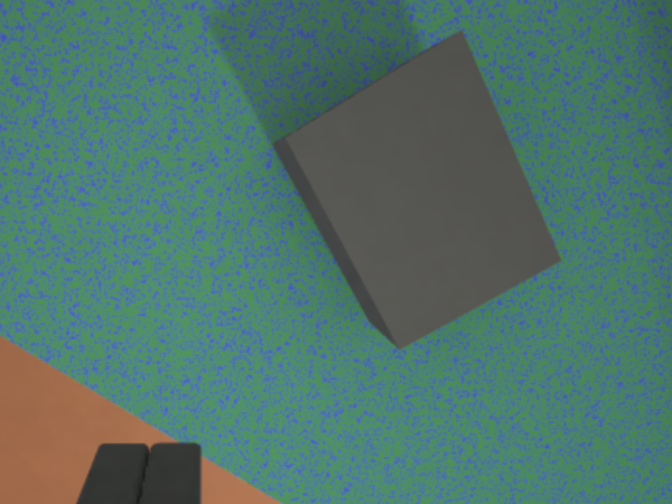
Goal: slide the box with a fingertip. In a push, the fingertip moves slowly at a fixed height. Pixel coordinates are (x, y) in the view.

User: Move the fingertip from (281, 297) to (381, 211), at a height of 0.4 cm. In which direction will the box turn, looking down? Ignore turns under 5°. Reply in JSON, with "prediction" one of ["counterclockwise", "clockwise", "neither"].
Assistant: {"prediction": "neither"}
